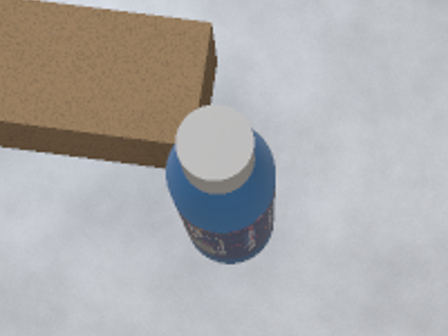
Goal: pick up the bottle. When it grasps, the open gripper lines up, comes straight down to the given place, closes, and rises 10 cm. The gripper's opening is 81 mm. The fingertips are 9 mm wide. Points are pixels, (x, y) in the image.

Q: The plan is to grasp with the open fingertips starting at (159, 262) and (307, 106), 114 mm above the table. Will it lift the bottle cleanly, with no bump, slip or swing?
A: Yes
